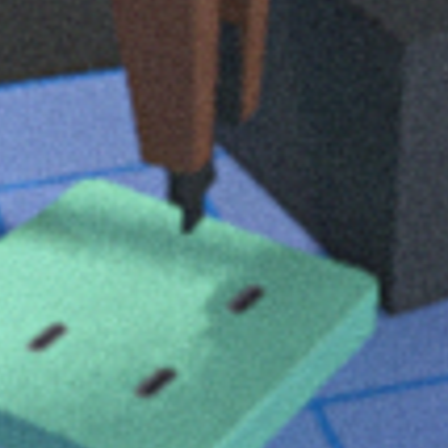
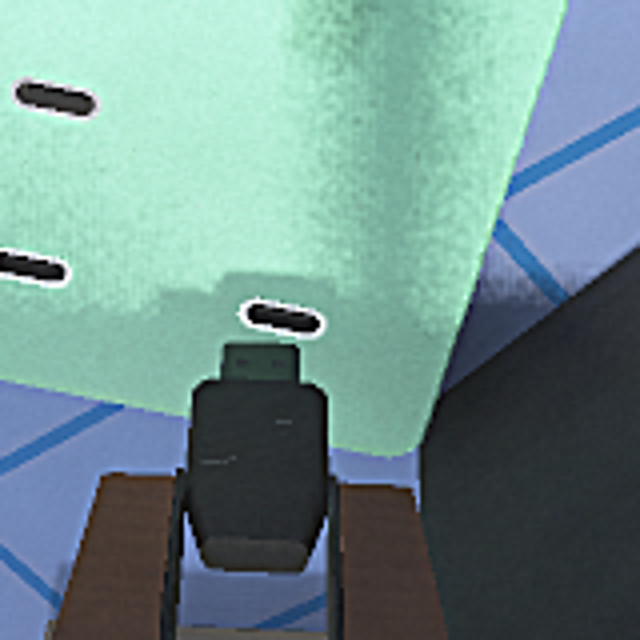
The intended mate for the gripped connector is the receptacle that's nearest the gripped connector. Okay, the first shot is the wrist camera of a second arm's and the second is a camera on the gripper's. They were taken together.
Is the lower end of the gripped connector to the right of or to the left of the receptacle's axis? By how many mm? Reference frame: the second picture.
left, 2.1 mm
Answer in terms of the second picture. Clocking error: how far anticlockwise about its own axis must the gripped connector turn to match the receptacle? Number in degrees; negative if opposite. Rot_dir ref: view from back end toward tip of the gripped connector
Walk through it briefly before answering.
Across its tip, its midline runs from (222, 348) to (300, 351)
Matched to the receptacle, that would run from (223, 343) to (299, 356)
So it's rolled about 9° anticlockwise
=> -9
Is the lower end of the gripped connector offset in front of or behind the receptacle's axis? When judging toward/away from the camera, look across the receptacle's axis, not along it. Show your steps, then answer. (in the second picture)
The second picture: tip at (261, 349), receptacle at (282, 318)
The first picture: tip at (192, 225), receptacle at (246, 299)
Let g be the gap along the axis, d the offset away from the second picture's camera, and s the offset to the right in the second picture
s ≈ -2.1 mm
In the second picture it looks 3.3 mm out along the axis: 0.69 g + 0.72 d + 0.01 s = 3.3
In the first picture it looks 13.9 mm out along the axis: 0.81 g - 0.25 d + 0.53 s = 13.9
Solving: g = 15.4 mm, d = -10.1 mm
=> in front
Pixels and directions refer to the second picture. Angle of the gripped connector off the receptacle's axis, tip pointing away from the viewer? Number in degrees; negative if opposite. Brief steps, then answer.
Tip at (261, 349)
20 mm back along its center line: (256, 506)
If it were straight, that would be at (246, 512)
The difference has a component of 6.3 px toward the viewer
At about 7.61 px/mm, that's 6.3 / 7.61 = 0.8 mm
Its back end leans asin(0.8 / 20) = 2° that way, so its tip points away from the viewer
=> 2
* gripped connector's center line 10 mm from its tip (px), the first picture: (191, 179)
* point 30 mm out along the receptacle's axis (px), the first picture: (246, 166)
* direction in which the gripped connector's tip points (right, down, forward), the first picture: [0.03, 0.89, 0.46]
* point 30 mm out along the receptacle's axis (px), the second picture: (265, 540)
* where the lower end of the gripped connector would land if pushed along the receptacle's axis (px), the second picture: (270, 249)
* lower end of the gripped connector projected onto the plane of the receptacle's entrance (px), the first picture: (193, 291)
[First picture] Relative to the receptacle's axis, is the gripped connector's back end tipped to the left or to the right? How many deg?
left, 1°
